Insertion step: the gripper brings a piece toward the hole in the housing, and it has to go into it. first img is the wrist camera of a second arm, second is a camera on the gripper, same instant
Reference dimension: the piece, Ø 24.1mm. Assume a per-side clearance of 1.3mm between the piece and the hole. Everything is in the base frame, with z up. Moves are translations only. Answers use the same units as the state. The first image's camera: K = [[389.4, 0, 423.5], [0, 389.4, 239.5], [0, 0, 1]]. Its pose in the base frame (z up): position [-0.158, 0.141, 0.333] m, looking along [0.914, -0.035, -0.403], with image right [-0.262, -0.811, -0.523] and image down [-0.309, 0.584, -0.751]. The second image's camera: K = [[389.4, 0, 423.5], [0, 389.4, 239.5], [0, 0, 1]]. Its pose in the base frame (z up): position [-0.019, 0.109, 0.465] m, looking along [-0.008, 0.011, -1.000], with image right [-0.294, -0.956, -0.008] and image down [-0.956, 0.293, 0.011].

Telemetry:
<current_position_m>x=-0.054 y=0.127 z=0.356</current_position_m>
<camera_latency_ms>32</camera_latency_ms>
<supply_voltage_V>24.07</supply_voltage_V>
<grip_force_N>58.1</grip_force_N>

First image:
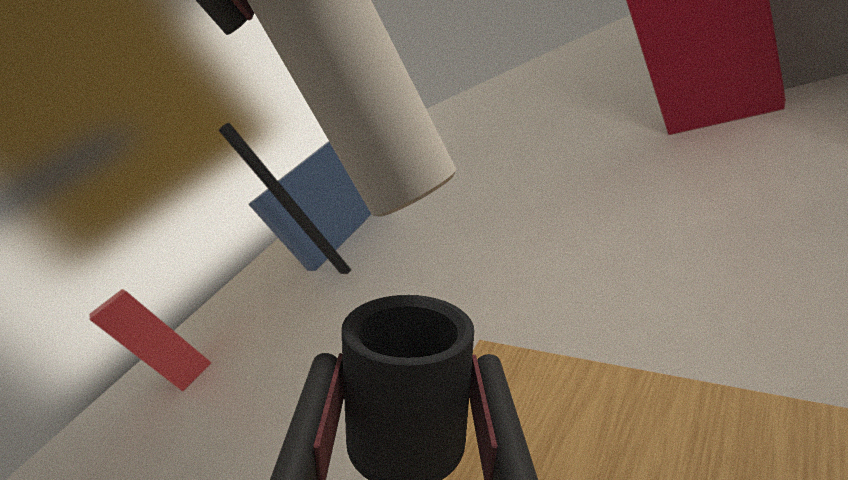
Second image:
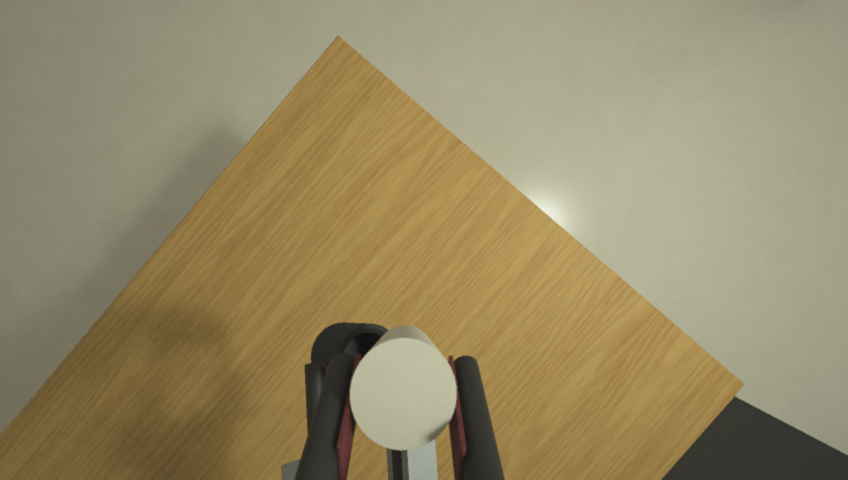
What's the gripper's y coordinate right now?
0.127
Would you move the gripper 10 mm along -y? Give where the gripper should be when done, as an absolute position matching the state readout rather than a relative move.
x=-0.054 y=0.117 z=0.356
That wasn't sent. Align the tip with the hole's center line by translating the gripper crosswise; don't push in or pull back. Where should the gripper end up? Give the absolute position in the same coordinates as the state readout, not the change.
x=-0.059 y=0.129 z=0.357
